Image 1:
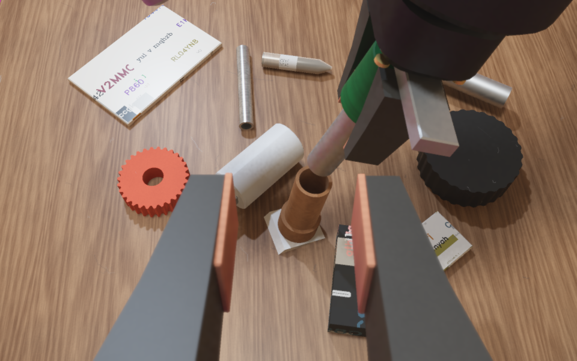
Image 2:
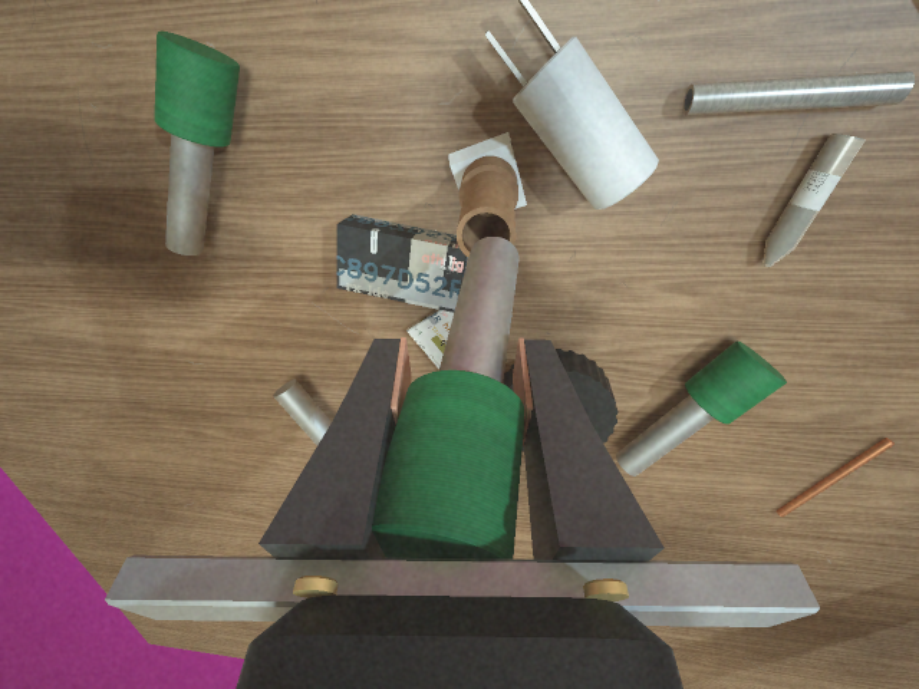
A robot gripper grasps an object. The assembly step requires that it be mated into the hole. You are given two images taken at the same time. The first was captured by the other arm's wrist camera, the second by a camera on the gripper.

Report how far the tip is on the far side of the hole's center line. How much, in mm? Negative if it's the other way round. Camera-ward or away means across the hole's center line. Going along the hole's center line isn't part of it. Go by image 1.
3

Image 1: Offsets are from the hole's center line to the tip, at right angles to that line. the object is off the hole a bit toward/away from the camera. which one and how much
away, 3 mm

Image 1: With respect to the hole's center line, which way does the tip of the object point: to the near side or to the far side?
Far side

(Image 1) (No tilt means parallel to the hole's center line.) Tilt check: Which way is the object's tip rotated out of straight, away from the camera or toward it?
The tip is rotated 2° away from the camera.
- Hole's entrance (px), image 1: (314, 180)
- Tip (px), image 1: (321, 163)
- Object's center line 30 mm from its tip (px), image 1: (348, 130)
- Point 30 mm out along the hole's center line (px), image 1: (328, 144)
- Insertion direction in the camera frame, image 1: [-0.16, 0.52, 0.84]
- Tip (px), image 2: (494, 257)
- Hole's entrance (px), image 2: (485, 236)
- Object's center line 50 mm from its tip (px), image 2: (464, 409)
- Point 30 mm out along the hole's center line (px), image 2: (482, 289)
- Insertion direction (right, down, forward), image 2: [0.08, -0.63, 0.77]
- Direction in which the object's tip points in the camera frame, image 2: [0.17, -0.74, 0.65]
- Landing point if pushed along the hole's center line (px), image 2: (494, 240)
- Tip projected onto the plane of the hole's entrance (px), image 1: (316, 176)

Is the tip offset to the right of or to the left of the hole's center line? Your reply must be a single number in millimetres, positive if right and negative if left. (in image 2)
3

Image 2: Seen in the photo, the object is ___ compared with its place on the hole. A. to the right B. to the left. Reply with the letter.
A

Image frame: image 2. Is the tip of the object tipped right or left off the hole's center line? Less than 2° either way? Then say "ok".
Right

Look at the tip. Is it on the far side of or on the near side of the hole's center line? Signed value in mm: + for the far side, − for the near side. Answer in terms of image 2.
1

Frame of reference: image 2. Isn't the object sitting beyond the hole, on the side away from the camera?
Yes
